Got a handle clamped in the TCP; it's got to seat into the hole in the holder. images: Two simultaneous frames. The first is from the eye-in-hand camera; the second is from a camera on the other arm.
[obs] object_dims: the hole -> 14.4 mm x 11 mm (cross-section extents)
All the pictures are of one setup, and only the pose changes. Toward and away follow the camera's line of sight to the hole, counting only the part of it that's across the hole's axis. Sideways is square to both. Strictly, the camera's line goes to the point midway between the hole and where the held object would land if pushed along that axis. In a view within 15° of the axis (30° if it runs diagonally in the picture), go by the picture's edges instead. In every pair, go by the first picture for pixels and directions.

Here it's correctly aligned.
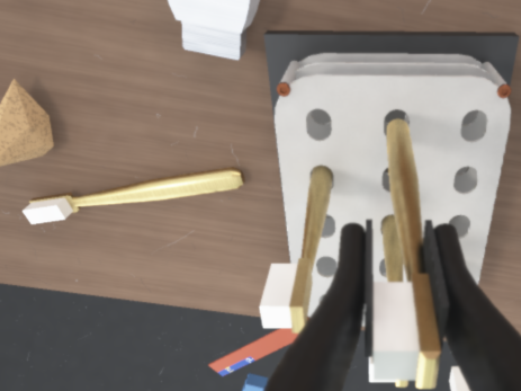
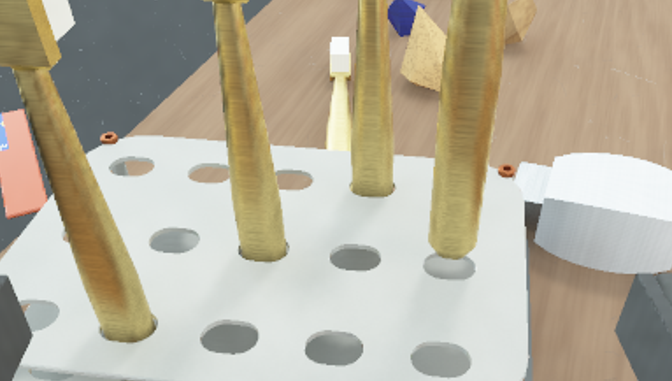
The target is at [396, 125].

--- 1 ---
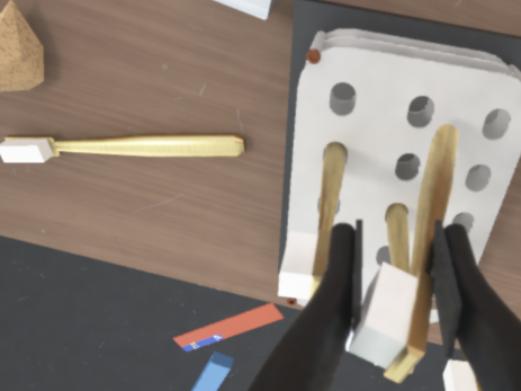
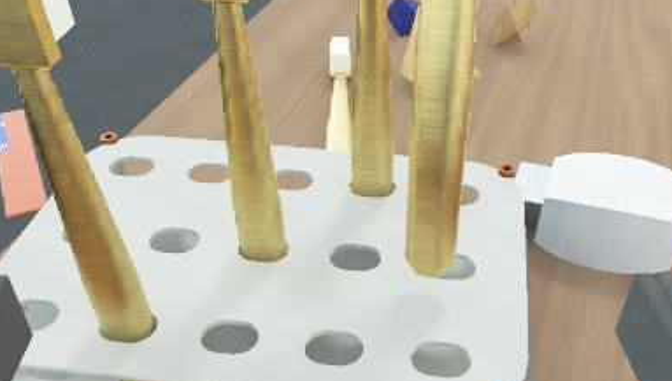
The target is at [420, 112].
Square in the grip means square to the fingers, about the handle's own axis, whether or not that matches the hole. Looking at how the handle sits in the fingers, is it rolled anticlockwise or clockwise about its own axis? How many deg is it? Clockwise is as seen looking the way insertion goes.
clockwise, 23°
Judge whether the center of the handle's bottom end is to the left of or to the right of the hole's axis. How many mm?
right, 7 mm
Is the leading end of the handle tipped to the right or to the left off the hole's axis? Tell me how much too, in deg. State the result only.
right, 10°
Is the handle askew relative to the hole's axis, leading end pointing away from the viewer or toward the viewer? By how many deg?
away, 5°
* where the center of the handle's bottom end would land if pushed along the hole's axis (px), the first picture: [443, 128]
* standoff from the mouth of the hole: 7 mm

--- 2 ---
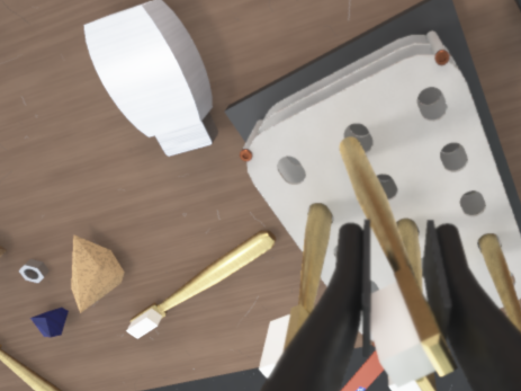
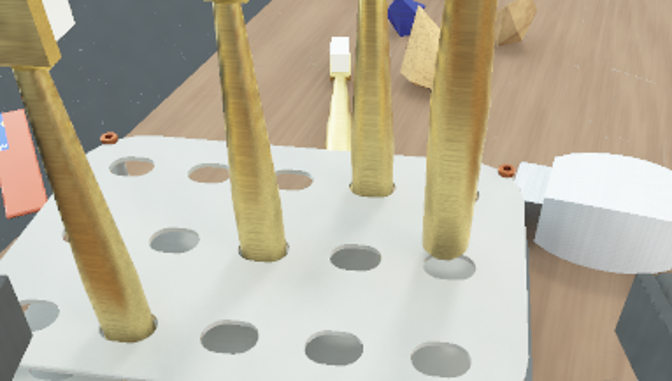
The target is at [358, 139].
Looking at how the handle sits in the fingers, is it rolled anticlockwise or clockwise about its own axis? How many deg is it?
anticlockwise, 26°
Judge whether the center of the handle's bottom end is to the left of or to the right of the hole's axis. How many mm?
left, 3 mm
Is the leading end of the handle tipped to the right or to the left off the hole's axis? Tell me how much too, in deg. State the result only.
left, 10°
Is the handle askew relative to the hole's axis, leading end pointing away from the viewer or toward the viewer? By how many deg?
away, 6°
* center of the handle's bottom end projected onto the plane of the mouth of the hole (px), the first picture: [350, 147]
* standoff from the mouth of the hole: 1 mm

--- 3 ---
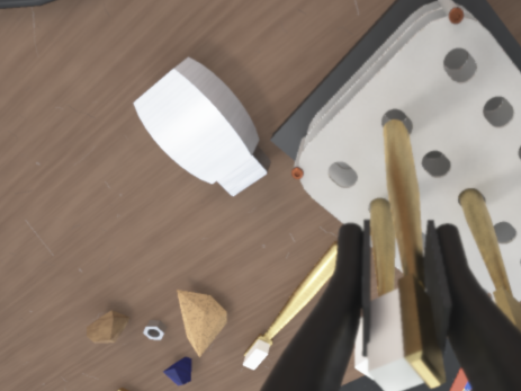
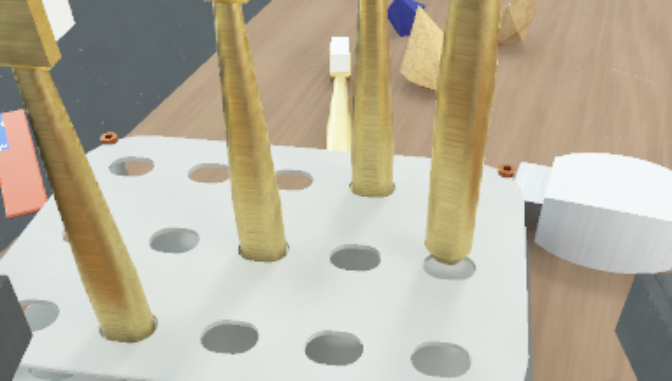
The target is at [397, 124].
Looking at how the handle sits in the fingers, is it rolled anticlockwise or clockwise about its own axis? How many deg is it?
anticlockwise, 32°
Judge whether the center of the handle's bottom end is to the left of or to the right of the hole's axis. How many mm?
left, 1 mm
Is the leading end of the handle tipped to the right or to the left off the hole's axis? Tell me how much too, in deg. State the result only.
0°
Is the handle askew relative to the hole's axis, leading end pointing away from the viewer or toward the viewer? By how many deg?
0°
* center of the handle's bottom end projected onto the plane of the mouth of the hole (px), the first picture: [395, 128]
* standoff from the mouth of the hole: 2 mm

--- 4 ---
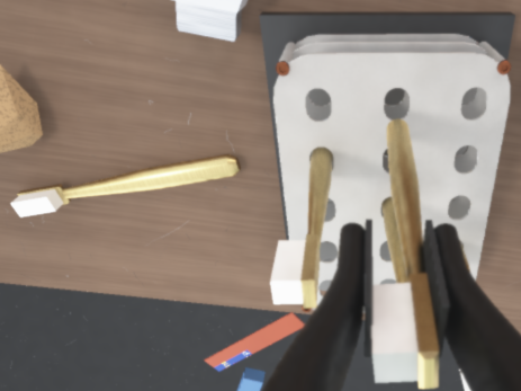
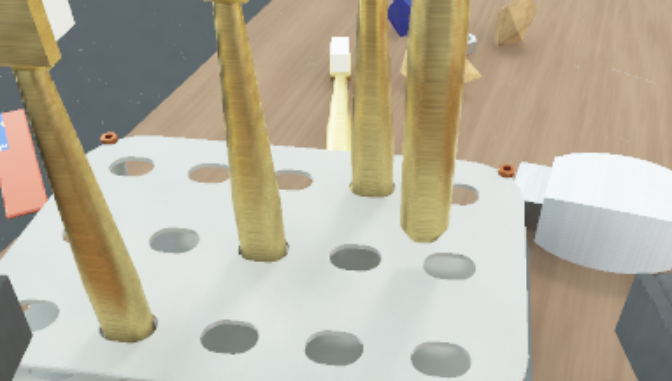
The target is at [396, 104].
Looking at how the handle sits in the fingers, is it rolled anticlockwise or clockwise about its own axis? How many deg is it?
anticlockwise, 5°
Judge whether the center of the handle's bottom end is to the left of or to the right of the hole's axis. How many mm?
left, 2 mm
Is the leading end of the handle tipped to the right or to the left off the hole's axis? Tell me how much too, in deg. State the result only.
right, 2°
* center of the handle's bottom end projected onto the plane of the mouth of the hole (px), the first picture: [395, 122]
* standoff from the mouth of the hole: 9 mm
